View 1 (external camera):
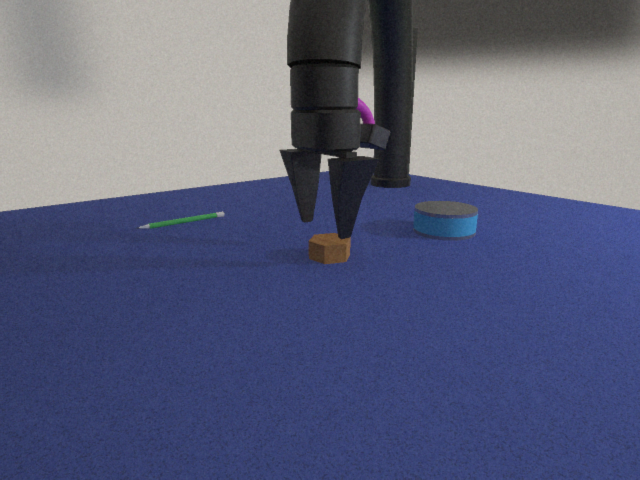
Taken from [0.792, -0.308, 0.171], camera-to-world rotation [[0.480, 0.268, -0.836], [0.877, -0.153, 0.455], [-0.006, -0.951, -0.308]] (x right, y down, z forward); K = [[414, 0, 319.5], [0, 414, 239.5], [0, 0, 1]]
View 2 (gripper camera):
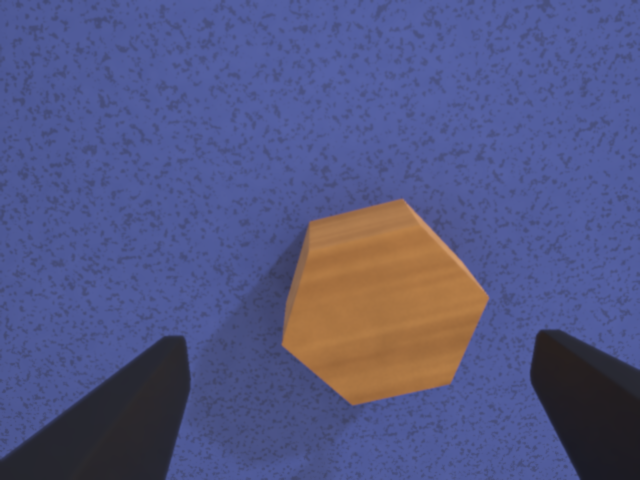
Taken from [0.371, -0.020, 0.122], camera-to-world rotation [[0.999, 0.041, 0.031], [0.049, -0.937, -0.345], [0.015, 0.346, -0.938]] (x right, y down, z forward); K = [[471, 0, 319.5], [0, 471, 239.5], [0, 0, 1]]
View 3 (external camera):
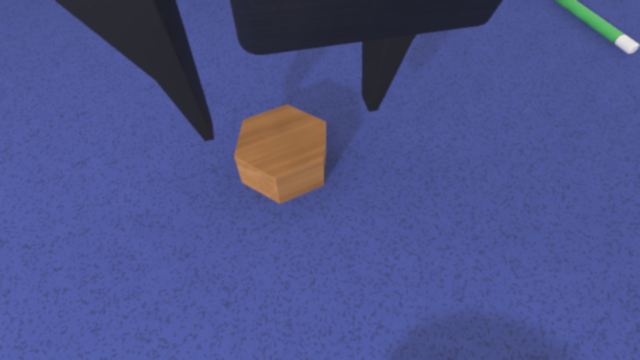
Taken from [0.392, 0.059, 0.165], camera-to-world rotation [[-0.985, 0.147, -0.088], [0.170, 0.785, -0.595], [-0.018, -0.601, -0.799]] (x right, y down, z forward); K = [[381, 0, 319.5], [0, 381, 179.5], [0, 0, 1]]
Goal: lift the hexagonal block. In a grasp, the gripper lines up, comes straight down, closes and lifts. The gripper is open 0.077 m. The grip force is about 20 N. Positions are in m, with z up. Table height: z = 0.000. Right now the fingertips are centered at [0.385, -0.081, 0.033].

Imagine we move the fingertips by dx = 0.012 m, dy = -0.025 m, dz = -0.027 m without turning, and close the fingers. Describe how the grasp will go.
It slips out as the fingers close.
